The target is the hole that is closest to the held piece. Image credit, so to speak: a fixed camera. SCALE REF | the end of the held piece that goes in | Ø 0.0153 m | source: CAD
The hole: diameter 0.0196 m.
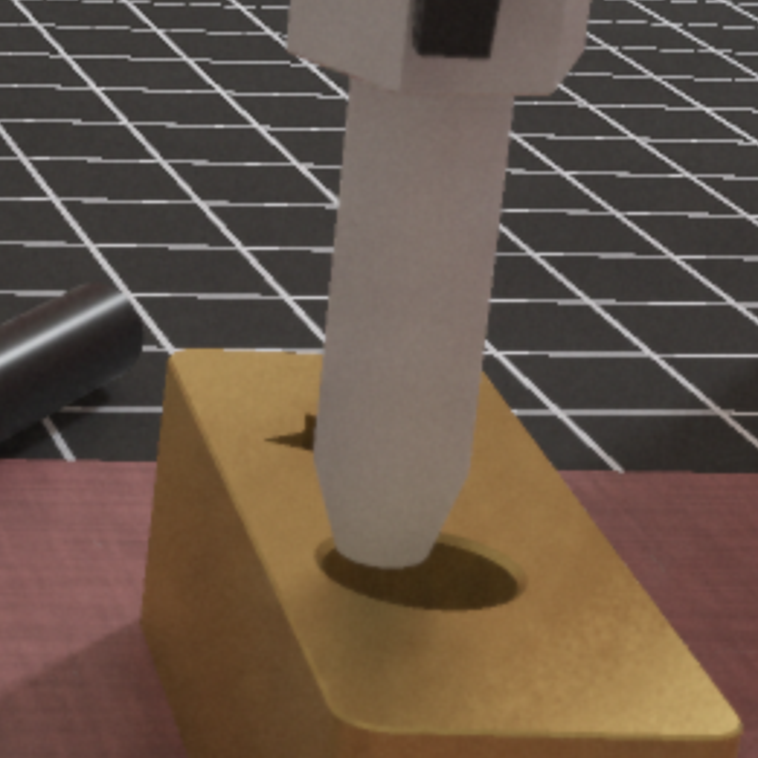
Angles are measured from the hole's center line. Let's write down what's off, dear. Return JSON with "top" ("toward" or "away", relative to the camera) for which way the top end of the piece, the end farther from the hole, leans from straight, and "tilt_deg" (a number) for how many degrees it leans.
{"top": "toward", "tilt_deg": 4.2}

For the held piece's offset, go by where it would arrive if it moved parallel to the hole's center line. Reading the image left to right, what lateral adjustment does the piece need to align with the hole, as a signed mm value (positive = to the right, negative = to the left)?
+4.1 mm
